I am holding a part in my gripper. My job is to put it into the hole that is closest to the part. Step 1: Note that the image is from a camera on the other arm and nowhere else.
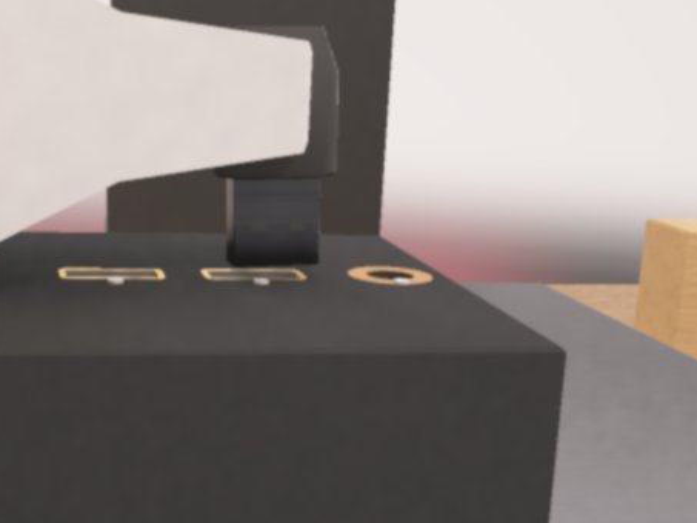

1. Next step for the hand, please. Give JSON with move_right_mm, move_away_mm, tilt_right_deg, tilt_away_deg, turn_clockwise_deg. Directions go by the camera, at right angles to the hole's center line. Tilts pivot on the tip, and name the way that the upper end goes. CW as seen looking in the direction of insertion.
{"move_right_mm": -2.5, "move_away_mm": -1.0, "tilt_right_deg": 2, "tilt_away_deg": -1, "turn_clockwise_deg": 3}
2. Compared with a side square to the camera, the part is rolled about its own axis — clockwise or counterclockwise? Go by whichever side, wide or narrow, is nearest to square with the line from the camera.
counterclockwise
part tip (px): [272, 263]
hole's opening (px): [253, 274]
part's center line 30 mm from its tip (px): [275, 38]
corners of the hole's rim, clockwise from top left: [205, 270], [293, 271], [301, 278], [211, 278]
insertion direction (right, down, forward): [-0.04, 0.97, 0.22]
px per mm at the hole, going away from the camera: 1.5
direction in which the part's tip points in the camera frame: [-0.01, 0.98, 0.21]
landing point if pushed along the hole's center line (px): [272, 274]
